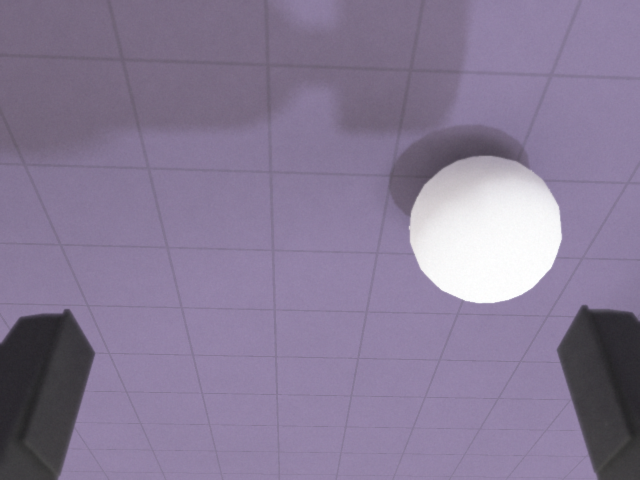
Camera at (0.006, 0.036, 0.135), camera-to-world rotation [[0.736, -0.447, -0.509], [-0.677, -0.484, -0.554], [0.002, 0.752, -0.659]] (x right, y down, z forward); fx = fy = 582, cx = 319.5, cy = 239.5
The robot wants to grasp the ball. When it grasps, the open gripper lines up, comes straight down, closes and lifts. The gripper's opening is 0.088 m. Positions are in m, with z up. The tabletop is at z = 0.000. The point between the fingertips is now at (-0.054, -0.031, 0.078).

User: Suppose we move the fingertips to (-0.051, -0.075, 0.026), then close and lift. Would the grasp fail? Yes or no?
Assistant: No

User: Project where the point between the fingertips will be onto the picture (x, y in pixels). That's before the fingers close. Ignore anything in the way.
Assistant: (437, 229)

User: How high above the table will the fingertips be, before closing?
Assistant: 0.026 m
